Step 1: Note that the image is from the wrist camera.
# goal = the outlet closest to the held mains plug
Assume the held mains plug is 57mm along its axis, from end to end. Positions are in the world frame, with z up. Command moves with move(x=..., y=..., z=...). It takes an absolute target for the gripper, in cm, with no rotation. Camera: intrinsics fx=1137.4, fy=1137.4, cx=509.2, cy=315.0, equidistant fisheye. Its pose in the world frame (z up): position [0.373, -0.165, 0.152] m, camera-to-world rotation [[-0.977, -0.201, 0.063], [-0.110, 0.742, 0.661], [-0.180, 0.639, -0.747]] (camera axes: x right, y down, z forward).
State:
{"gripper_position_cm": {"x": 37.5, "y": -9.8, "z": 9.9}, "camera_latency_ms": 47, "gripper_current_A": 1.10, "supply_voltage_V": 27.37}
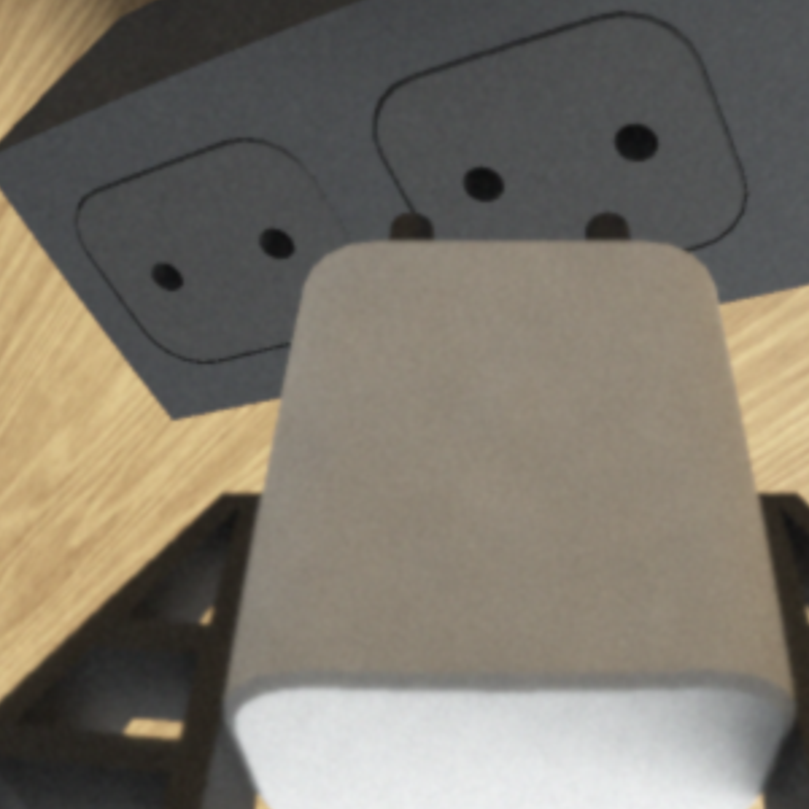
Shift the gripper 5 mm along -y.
move(x=37.5, y=-10.3, z=9.9)
